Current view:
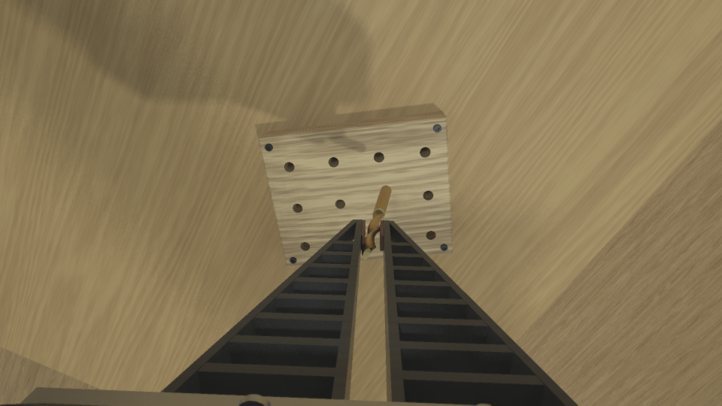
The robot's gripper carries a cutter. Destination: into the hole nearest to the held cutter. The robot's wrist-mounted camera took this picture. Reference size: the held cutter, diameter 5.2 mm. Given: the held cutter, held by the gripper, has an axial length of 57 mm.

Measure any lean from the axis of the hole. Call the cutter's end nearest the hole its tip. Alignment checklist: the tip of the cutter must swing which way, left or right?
left

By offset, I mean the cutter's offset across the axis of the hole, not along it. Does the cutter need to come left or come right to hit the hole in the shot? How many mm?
Left, 4 mm

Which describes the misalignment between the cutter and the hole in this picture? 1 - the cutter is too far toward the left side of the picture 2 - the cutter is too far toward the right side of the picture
2

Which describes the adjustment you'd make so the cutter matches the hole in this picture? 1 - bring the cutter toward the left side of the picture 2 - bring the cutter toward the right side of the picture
1

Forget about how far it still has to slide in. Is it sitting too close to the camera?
No

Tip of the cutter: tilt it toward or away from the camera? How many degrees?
Away, 4°

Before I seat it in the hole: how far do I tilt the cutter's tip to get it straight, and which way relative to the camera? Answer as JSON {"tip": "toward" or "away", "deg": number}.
{"tip": "away", "deg": 4}

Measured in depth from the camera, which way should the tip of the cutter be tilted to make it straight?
Away from the camera
